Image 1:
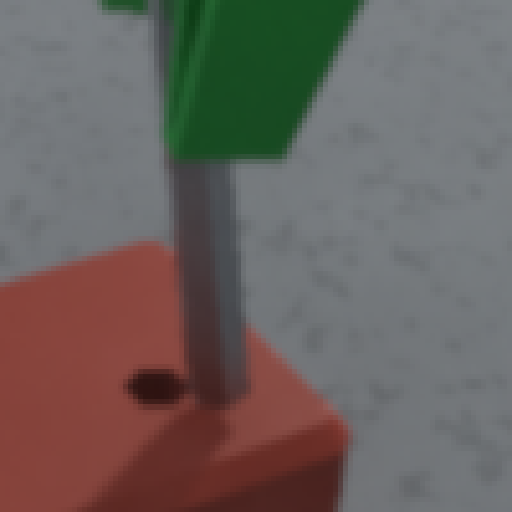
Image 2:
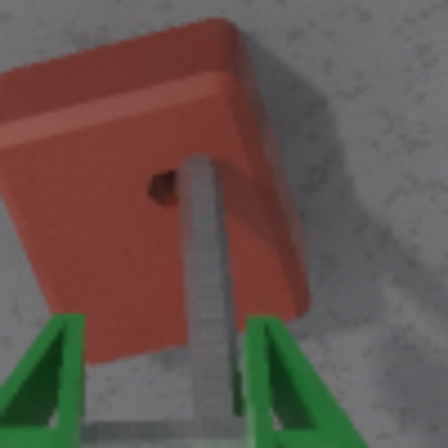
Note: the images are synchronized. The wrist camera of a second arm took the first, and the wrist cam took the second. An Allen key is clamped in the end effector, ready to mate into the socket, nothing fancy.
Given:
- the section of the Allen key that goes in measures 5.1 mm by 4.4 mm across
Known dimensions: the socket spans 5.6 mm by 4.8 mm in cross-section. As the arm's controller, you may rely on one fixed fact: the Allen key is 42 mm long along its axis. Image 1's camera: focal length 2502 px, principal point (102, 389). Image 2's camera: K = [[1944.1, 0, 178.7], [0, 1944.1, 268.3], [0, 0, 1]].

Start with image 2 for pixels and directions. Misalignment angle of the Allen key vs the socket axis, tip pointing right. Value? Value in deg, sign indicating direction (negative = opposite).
-3
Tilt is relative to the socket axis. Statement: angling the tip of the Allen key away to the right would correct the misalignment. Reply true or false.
true
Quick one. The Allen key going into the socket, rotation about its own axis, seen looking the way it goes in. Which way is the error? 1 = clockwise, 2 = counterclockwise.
1
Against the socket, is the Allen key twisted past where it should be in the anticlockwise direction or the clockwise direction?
clockwise
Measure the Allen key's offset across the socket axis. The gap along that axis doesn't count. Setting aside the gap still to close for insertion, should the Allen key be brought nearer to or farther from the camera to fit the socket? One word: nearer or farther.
farther
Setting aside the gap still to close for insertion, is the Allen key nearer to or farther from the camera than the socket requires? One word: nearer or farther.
nearer
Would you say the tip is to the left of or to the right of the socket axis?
right
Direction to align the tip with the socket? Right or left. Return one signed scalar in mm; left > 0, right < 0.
3.3
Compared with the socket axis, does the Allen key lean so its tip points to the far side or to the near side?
near side
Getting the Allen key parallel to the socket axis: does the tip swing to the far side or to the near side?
far side
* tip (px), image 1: (219, 391)
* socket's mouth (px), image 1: (157, 387)
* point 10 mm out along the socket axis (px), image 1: (166, 287)
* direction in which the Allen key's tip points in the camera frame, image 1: [0.10, 0.71, 0.70]
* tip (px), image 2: (198, 168)
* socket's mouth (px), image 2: (169, 189)
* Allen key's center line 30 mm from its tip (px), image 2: (215, 368)
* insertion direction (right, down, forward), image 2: [0.00, -0.59, 0.81]
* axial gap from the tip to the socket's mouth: 1.7 mm
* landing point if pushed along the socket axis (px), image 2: (198, 159)
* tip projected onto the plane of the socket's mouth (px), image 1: (217, 407)
